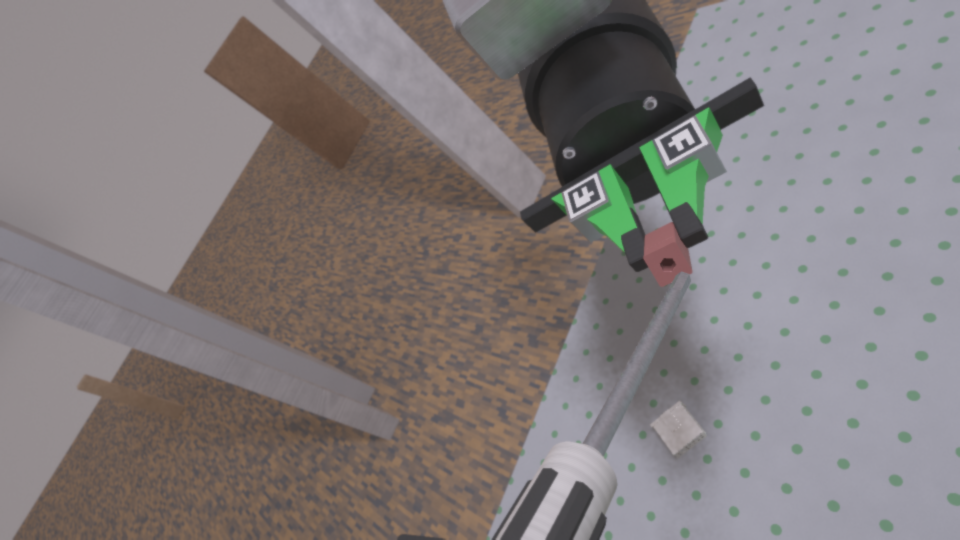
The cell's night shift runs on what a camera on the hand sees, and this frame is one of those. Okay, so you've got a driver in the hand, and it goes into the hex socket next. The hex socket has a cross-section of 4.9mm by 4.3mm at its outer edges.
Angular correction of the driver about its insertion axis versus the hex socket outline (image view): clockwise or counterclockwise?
counterclockwise

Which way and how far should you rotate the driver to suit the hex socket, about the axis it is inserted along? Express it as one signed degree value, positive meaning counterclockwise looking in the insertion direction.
+13.6°

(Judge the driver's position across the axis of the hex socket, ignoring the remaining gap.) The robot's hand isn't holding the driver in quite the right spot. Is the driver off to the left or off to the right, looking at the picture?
It's off to the right.

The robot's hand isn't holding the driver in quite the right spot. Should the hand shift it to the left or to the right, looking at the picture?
It should shift it to the left.

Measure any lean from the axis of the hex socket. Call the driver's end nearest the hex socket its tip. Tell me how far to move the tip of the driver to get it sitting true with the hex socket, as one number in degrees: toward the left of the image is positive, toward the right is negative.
16.0°

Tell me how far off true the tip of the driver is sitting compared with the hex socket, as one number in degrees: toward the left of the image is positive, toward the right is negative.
-16.0°

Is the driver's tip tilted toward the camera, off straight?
Yes.

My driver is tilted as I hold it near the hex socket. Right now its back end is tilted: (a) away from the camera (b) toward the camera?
a

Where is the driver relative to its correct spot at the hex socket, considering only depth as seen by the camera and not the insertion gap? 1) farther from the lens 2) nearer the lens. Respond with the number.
2

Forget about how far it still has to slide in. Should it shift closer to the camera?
No

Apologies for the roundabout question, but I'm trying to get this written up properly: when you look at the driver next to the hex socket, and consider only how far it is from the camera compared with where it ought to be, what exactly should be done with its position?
Move it farther from the camera
